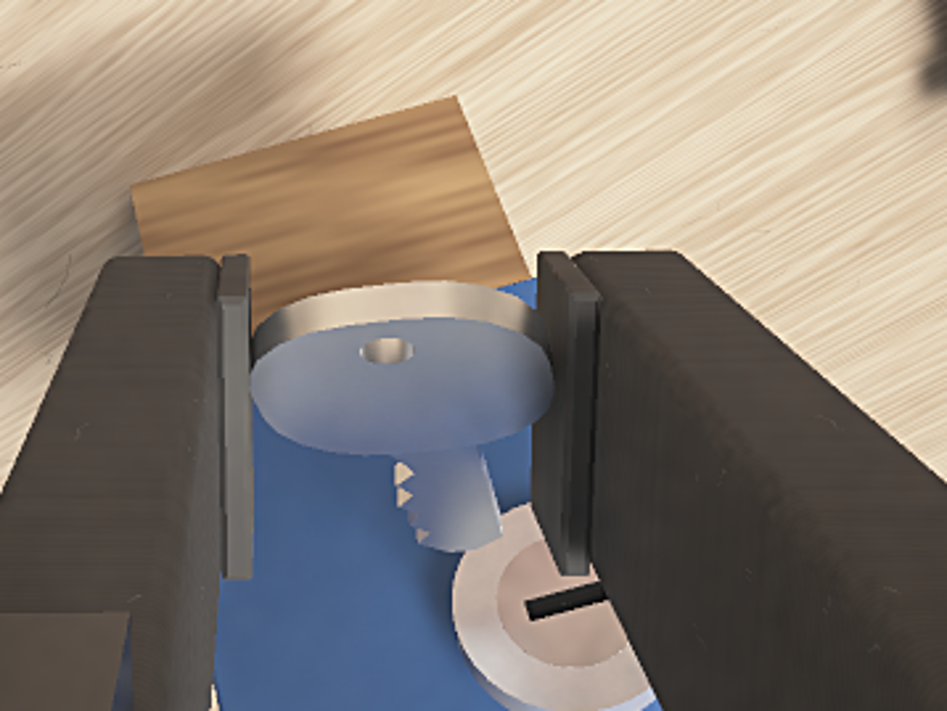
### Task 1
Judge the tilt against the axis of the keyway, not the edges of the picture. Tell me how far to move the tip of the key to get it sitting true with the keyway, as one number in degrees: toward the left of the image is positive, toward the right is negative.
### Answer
3.8°
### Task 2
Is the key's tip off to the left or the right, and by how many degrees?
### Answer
The right, 3.8°
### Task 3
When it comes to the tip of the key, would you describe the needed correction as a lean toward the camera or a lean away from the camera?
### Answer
Toward
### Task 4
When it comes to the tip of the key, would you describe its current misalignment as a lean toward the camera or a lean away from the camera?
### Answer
Away
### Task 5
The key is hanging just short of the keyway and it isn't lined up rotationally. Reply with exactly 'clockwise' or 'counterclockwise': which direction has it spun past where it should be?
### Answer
clockwise
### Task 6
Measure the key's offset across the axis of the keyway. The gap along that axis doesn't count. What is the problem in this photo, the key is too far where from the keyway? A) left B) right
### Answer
A
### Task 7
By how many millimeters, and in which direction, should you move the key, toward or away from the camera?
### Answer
1.8 mm toward the camera
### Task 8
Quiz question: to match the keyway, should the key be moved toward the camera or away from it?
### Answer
Toward it
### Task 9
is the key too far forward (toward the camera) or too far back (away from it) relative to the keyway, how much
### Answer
too far back, 1.8 mm
